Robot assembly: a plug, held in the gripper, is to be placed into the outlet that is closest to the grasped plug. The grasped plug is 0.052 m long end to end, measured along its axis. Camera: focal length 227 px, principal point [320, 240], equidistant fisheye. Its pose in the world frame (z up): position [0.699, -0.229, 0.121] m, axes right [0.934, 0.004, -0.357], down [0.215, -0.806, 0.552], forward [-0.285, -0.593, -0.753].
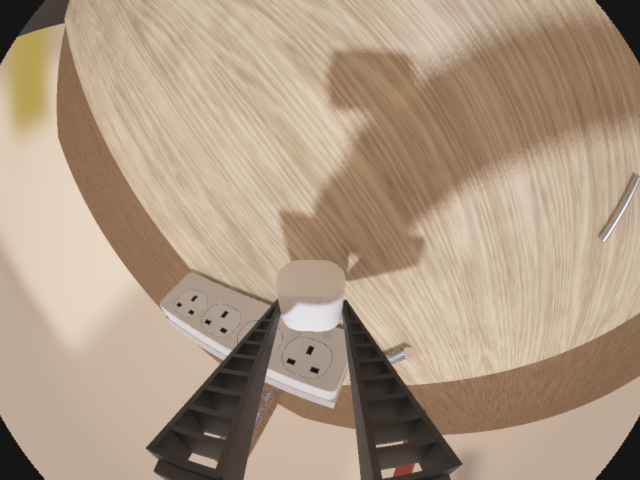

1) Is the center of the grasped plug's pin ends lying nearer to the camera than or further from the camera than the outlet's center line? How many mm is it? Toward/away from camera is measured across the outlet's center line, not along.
further, 5.9 mm
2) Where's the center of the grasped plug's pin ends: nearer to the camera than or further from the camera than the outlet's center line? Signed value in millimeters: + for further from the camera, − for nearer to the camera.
5.9
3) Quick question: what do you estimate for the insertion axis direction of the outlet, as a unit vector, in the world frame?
[0.00, -1.00, 0.00]
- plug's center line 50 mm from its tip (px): [310, 279]
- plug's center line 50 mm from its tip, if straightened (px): [310, 279]
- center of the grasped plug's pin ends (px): [312, 325]
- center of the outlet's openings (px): [306, 357]
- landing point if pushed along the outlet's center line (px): [313, 350]
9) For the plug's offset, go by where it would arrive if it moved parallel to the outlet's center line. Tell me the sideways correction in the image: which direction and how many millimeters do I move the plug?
Left, 6.2 mm
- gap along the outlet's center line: 44.9 mm
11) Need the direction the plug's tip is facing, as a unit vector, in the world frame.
[0.00, -1.00, 0.00]
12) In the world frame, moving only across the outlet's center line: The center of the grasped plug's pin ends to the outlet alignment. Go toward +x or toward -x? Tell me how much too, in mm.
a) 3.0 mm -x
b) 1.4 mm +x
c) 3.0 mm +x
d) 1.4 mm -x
a
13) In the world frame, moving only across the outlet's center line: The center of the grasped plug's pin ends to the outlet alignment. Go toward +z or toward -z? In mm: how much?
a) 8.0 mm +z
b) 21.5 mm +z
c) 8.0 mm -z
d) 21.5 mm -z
a
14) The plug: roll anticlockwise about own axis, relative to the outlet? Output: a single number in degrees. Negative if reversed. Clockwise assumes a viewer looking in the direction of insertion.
20
